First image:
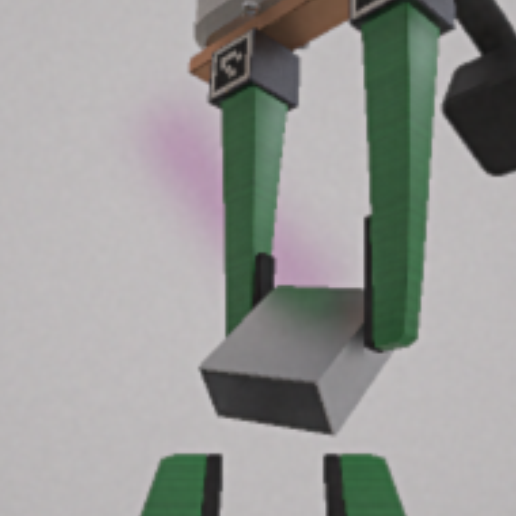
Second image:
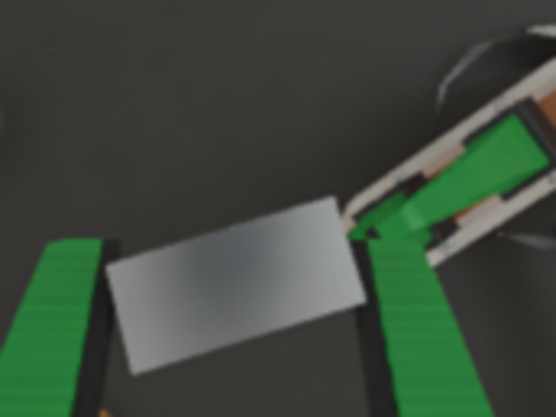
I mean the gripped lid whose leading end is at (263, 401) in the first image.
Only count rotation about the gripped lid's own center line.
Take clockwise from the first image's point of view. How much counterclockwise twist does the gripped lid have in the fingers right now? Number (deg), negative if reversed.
-16
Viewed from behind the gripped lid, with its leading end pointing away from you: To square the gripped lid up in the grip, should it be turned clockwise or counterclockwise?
clockwise
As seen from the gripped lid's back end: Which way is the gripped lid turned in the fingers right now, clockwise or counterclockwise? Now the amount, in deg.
16° counterclockwise
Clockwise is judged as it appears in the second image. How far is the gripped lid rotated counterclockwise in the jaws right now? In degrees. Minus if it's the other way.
16
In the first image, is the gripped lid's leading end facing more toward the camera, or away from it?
toward
